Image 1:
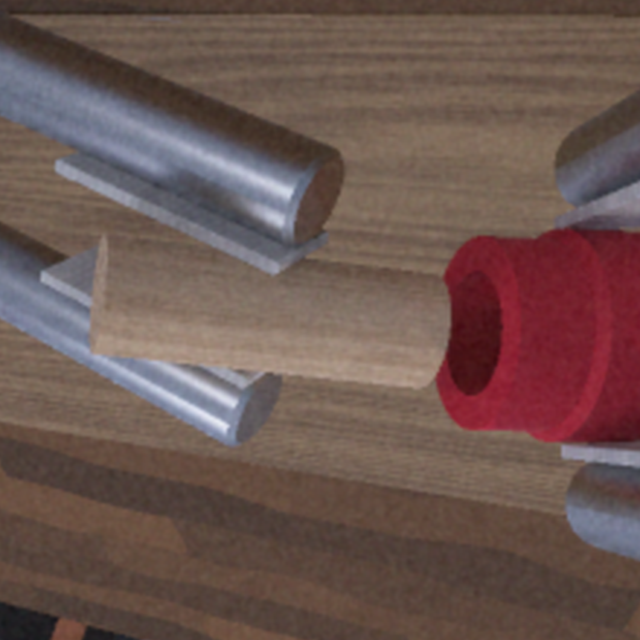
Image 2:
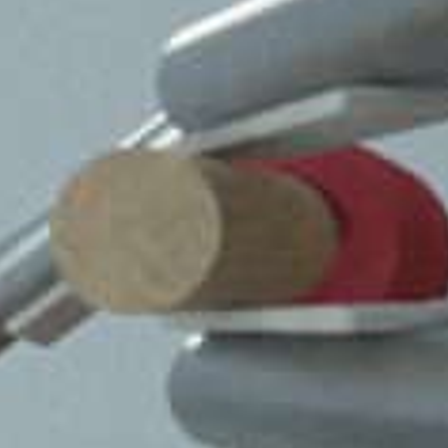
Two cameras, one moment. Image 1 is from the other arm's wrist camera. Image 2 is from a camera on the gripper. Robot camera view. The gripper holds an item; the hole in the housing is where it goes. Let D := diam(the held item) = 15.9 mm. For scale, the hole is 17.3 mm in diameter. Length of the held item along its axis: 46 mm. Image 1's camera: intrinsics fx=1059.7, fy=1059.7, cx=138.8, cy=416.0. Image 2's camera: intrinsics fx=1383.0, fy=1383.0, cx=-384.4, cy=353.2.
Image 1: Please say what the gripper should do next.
Swing the item's tail end 5° toward the bottom of the picture, pivoting on its leading end. Then push it straight in.
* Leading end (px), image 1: (424, 331)
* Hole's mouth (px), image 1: (472, 333)
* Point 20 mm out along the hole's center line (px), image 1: (333, 330)
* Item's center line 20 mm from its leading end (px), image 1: (285, 315)
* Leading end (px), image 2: (262, 240)
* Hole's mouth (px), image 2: (276, 245)
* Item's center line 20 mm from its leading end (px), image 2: (212, 237)
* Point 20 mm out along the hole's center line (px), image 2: (222, 230)
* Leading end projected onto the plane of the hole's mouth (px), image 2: (279, 245)
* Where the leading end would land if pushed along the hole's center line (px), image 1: (471, 332)
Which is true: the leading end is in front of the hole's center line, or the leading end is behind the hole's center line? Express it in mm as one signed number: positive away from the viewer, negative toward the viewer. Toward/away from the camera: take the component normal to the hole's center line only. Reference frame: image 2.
0
